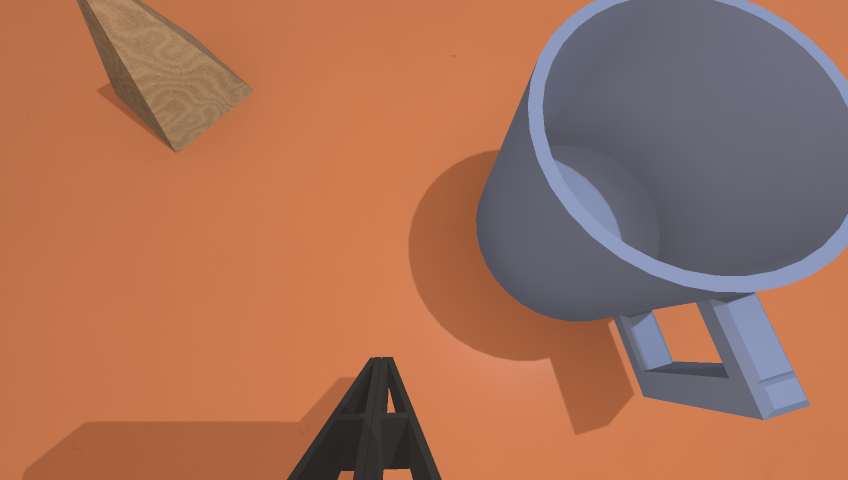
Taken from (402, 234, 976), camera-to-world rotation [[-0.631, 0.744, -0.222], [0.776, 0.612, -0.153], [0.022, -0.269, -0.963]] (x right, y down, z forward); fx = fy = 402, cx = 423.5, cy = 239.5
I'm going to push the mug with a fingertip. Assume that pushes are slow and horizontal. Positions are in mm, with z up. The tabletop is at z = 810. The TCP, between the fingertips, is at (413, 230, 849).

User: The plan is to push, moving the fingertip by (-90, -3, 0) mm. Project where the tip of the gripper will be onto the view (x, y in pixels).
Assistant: (544, 156)

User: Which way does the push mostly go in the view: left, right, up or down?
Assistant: up

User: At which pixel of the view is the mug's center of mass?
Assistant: (612, 212)

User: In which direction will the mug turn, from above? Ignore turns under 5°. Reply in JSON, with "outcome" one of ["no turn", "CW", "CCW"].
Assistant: {"outcome": "CW"}
